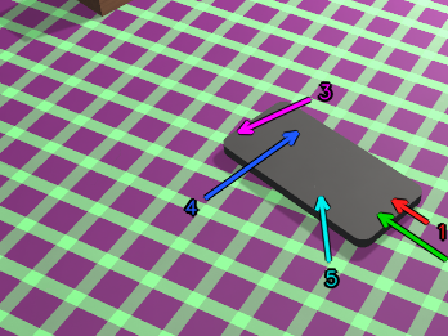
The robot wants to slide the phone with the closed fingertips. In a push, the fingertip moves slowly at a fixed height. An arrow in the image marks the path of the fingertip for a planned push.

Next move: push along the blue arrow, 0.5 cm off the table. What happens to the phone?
It slides, and turns clockwise by about 30° (seen from above).
